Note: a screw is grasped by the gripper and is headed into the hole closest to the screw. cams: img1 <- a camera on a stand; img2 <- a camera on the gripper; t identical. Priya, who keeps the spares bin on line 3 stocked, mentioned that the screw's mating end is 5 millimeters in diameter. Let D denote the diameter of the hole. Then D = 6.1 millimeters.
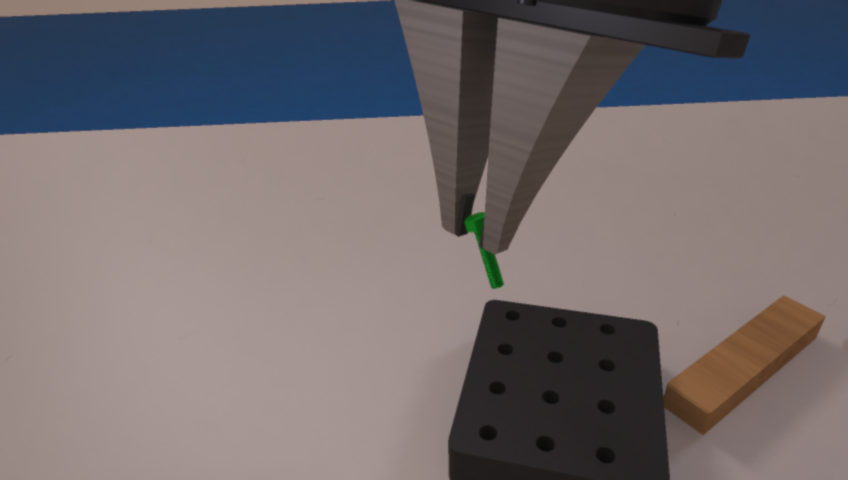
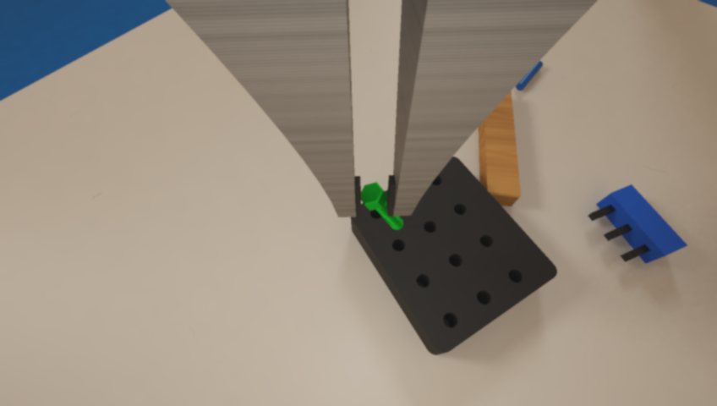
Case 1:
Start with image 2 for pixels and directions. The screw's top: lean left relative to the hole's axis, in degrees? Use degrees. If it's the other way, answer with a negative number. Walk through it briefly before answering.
Tip at (397, 224)
20 mm back along its center line: (377, 201)
If it were straight, that would be at (403, 199)
The difference has a component of 24.3 px left
At about 2.97 px/mm, that's 24.3 / 2.97 = 8.2 mm
Its top leans asin(8.2 / 20) = 24° that way, so its tip points right
Final answer: 24
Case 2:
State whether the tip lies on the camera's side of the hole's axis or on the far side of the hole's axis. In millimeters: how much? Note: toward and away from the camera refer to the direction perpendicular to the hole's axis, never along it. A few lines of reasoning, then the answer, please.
Image 2: tip at (397, 224), hole at (398, 245)
Image 1: tip at (497, 286), hole at (505, 349)
Let g be the gap along the axis, d the offset away from image 2's camera, and s the offset to the right in image 2
s ≈ -2.5 mm
In image 2 it looks 7.7 mm out along the axis: 0.36 g + 0.93 d + 0.02 s = 7.7
In image 1 it looks 21.4 mm out along the axis: 0.72 g + 0.42 d - 0.55 s = 21.4
Solving: g = 29.6 mm, d = -3.1 mm
Final answer: camera's side, 3.1 mm
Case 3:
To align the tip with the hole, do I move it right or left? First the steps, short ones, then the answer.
Tip at (397, 224), hole at (398, 245)
Gap along the axis ≈ 29.7 mm
Pushed straight in, it lands at (391, 250)
Its miss has a component of 5.3 px left
Scale that way ≈ 2.15 px/mm
Offset = 5.3 / 2.15 = 2.5 mm
Final answer: right
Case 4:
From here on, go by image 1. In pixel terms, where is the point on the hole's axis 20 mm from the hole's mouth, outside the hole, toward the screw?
(508, 308)
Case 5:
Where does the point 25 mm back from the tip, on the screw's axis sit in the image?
(477, 219)
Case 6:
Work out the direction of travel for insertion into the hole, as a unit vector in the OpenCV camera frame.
[0.03, 0.83, 0.56]
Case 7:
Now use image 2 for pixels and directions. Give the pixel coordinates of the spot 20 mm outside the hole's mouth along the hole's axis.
(403, 228)
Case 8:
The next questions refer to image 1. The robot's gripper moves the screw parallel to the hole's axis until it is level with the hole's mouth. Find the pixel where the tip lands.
(494, 348)
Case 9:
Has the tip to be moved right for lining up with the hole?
yes
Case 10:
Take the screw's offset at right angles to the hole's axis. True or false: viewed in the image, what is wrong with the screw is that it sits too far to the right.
False
